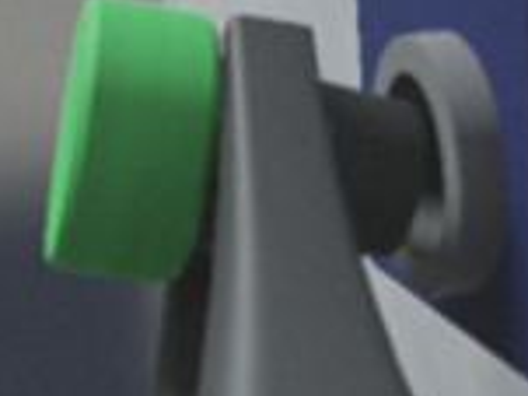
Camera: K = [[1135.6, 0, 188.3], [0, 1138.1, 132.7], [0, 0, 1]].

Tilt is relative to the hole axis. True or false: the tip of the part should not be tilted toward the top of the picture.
False

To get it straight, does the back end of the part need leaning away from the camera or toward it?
Away from the camera

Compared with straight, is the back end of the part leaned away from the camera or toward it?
Toward the camera

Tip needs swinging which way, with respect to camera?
Toward the camera.

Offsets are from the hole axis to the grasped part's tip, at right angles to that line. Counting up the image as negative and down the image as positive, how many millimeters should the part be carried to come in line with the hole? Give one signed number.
-1.4 mm

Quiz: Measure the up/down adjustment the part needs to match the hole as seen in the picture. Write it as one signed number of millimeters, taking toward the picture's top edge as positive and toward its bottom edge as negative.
+1.4 mm

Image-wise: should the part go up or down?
Up
